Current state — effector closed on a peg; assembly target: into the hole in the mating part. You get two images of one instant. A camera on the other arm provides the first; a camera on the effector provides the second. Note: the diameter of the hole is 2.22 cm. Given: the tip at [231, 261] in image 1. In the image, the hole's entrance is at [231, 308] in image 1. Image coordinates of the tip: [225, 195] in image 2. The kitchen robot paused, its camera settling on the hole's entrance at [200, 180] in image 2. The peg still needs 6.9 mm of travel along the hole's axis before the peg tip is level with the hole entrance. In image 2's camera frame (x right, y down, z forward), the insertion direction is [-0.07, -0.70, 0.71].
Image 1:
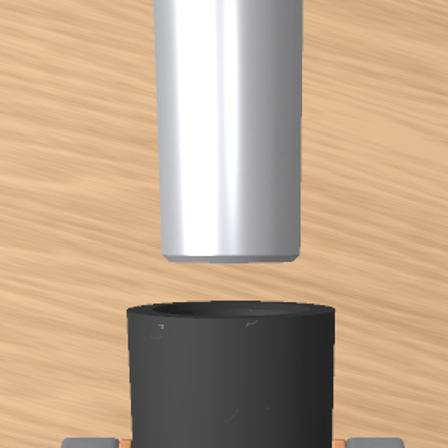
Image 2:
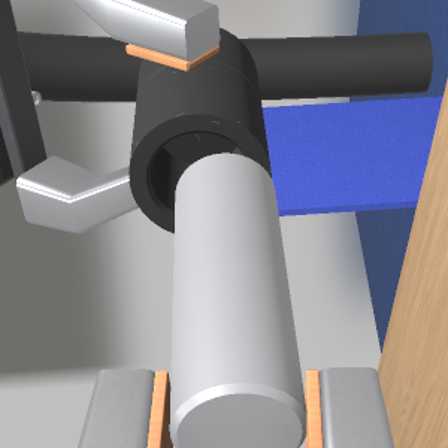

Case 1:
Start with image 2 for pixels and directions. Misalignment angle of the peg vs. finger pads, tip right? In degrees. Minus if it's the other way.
-4
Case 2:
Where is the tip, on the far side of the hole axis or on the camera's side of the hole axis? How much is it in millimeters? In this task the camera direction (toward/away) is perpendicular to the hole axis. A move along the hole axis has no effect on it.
0 mm
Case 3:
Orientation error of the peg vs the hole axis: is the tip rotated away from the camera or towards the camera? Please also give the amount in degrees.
0 degrees
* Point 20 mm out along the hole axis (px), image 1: [230, 170]
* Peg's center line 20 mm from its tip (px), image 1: [229, 125]
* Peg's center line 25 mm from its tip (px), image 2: [229, 266]
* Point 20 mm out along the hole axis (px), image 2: [201, 232]
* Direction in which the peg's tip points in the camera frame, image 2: [-0.07, -0.70, 0.71]
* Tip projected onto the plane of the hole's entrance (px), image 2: [224, 178]
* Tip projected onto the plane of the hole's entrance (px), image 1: [231, 305]
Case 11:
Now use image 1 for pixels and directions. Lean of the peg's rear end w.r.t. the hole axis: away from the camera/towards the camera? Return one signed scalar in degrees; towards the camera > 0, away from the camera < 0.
0
